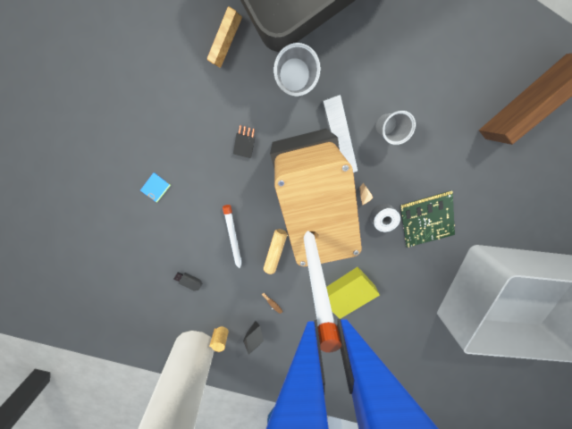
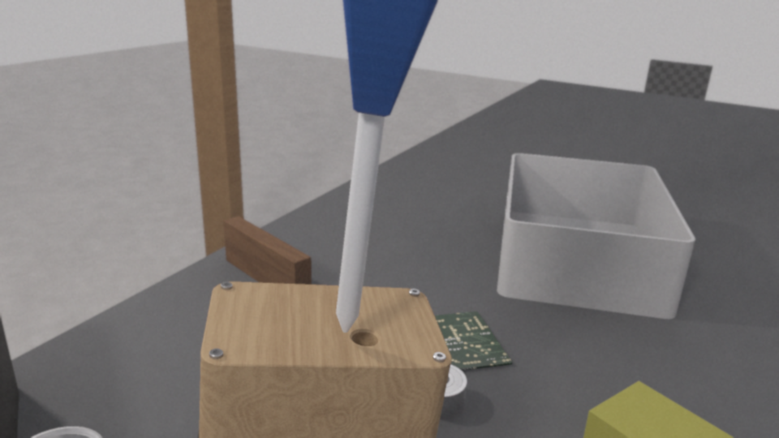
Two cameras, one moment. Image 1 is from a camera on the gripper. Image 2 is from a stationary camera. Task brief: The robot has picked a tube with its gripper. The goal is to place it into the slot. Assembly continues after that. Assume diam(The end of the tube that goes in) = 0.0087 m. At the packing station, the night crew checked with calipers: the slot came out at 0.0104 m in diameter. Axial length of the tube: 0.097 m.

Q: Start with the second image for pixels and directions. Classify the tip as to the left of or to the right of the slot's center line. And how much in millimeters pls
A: left, 8 mm

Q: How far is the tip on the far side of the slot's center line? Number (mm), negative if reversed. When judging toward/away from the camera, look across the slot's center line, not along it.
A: -4

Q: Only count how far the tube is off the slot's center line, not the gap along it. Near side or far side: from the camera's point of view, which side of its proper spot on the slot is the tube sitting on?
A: Near side
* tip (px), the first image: [307, 232]
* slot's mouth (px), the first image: [311, 236]
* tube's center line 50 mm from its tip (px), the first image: [316, 275]
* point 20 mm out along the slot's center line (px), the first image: [314, 251]
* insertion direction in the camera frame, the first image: [-0.03, -0.49, 0.87]
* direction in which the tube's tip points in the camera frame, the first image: [-0.03, -0.49, 0.87]
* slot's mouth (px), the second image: [365, 337]
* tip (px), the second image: [345, 331]
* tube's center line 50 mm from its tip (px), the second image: [360, 210]
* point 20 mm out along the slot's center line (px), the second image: [371, 292]
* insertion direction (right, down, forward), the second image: [-0.13, 0.92, 0.38]
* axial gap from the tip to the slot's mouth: 4 mm
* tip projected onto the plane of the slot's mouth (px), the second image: [344, 340]
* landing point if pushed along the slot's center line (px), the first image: [307, 229]
